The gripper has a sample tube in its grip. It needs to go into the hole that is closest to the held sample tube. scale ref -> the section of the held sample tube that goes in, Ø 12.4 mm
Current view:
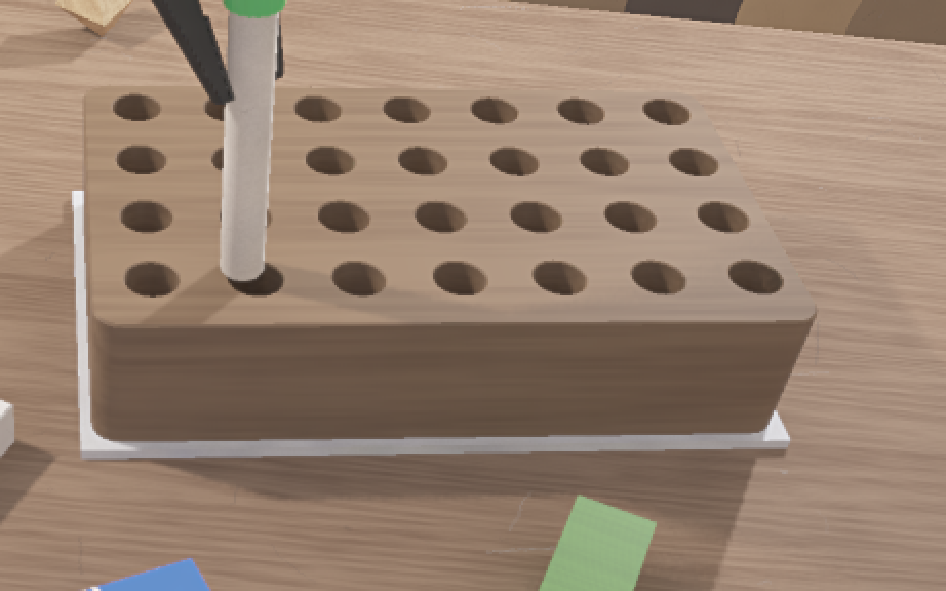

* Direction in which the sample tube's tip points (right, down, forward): [-0.02, 0.71, 0.70]
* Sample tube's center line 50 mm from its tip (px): (248, 114)
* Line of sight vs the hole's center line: 52.1°
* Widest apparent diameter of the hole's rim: 55 px
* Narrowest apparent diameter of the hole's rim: 34 px
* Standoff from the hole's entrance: 0.4 mm
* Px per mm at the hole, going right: 3.6
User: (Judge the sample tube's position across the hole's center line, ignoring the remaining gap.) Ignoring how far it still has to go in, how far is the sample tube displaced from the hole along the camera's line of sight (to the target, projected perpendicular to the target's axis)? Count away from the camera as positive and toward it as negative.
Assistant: +3.3 mm
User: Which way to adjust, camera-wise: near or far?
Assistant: Near.
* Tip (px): (241, 268)
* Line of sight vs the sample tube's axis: 52.2°
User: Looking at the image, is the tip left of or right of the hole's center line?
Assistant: Left
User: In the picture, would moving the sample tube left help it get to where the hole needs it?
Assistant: No
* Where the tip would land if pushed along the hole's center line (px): (241, 269)
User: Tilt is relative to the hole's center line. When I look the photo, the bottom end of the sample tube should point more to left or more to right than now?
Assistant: left
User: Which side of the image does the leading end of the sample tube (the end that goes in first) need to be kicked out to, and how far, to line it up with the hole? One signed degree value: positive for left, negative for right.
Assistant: 2.2°
